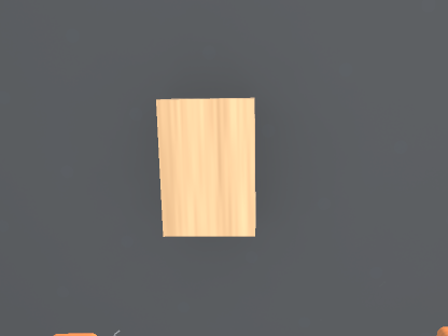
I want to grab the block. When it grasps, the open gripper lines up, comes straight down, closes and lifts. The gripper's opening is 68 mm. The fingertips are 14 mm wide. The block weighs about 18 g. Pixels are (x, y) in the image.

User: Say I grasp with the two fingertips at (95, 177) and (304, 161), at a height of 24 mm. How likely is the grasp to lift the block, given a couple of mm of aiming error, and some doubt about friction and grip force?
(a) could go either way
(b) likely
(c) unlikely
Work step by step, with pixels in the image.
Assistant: Way in: clear.
Between the pads: nothing. They close 3 mm short of it.
Answer: c
